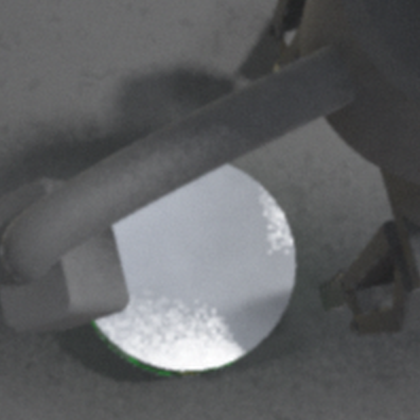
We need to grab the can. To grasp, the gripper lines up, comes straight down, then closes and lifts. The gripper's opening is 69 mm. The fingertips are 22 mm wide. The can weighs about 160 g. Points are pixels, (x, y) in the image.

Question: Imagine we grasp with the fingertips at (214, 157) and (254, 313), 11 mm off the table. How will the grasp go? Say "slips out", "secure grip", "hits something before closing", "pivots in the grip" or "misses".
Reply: hits something before closing
